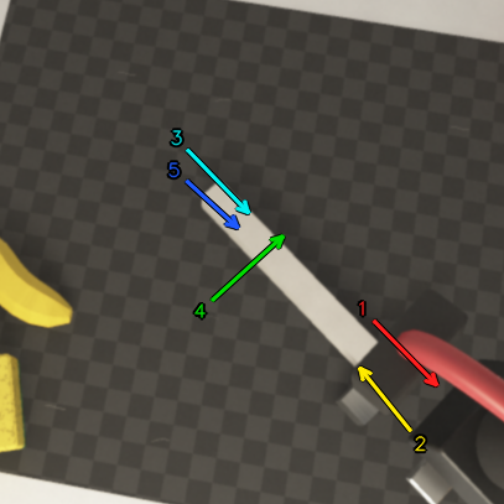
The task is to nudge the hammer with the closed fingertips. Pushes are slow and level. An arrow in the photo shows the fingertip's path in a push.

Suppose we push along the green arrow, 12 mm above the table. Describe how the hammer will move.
It slides, and turns clockwise by about 15° (seen from above).
